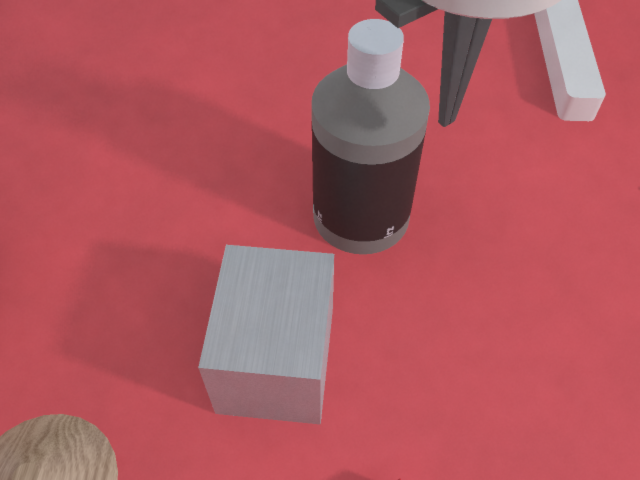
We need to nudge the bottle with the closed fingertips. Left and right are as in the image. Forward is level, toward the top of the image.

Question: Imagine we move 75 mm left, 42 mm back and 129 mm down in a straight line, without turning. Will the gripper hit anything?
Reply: Yes
